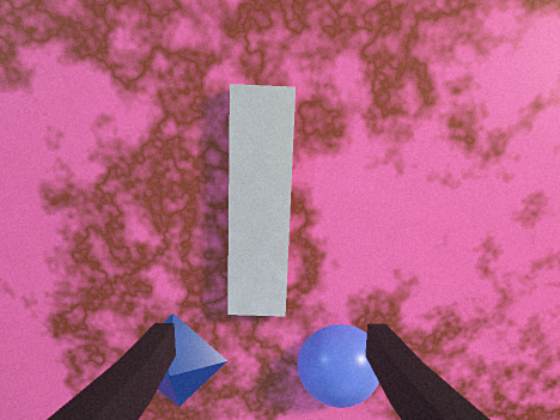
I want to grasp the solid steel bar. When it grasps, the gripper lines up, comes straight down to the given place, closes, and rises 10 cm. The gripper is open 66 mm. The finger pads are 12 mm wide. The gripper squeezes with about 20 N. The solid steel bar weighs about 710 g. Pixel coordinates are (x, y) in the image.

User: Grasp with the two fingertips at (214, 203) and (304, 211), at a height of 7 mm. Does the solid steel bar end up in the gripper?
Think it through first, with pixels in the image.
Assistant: Way in: clear.
The fingers overlap it by 5 mm from their tips.
Width at the pads: 44 mm
Once gripped, the pads press on it head-on.
Weight: about 710 g
Center of mass: (259, 207), 1 mm horizontally from the middle of where it's gripped
The pads can hold that.
Answer: Yes
